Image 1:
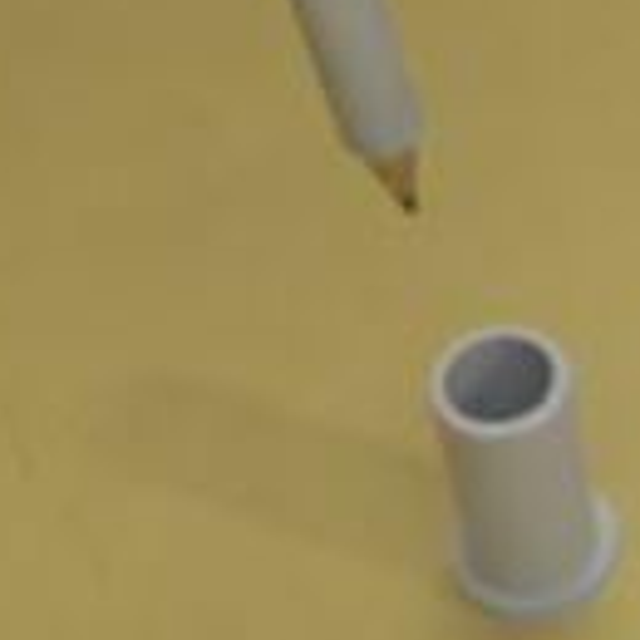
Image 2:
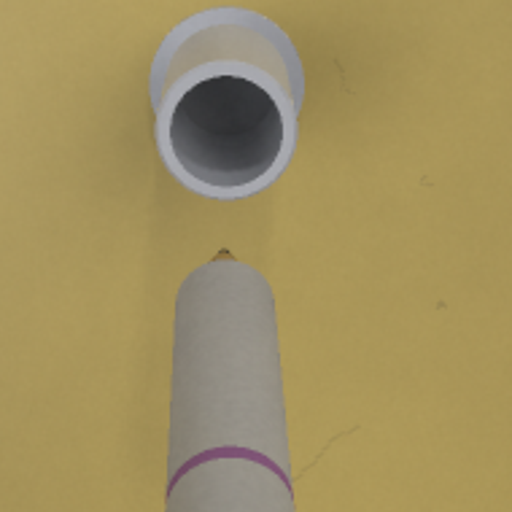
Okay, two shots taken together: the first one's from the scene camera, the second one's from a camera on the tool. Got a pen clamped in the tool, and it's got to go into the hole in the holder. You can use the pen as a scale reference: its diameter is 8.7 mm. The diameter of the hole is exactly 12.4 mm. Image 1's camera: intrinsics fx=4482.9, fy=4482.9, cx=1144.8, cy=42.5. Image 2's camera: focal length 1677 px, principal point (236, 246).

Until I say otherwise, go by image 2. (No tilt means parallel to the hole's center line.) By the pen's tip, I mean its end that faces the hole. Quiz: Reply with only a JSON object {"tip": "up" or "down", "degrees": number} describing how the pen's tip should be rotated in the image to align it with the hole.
{"tip": "down", "degrees": 5}

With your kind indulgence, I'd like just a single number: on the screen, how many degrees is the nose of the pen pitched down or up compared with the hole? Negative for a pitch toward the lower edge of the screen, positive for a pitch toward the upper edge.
+5°

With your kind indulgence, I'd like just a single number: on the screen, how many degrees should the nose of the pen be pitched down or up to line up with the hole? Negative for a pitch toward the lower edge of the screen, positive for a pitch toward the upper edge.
-5°

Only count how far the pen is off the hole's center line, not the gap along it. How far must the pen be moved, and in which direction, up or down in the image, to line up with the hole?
6.5 mm up

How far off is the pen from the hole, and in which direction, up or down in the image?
6.5 mm down
